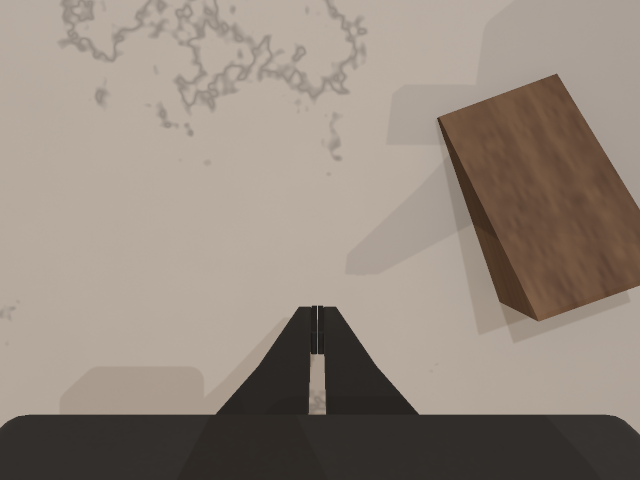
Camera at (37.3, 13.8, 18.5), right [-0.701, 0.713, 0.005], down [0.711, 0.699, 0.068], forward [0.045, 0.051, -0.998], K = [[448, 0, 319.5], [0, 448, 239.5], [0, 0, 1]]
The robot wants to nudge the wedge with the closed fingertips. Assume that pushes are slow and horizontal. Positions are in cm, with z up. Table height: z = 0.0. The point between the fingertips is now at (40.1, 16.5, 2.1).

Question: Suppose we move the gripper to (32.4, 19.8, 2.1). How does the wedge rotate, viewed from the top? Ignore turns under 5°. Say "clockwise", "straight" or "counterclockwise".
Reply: straight
